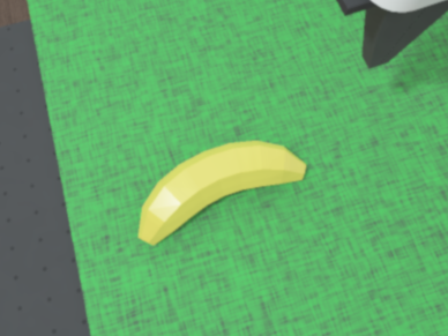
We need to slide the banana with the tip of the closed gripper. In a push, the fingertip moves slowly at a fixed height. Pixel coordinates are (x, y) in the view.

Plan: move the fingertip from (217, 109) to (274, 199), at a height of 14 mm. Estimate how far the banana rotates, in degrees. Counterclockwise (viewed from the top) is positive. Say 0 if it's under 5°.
-42

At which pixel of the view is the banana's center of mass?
(216, 180)
